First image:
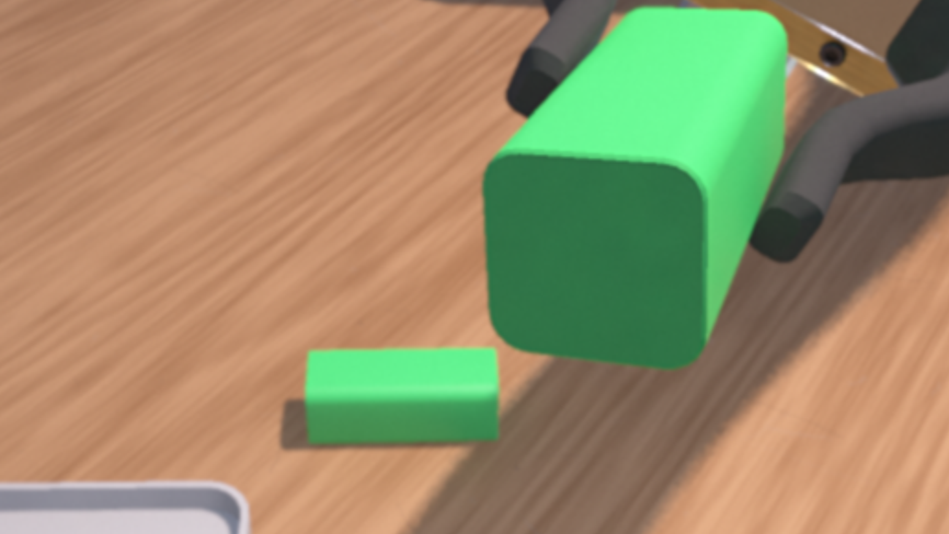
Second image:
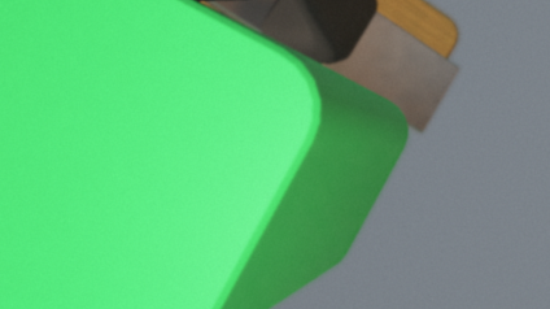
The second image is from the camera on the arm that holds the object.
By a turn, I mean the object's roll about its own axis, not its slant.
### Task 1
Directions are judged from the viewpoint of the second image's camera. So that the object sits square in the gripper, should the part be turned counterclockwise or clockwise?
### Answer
Counterclockwise
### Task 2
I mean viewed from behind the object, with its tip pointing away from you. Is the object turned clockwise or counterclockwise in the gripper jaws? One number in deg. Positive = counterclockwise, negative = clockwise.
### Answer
-28
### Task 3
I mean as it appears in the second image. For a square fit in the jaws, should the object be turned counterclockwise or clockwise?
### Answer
Counterclockwise
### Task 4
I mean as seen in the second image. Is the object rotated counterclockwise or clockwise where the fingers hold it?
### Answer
Clockwise
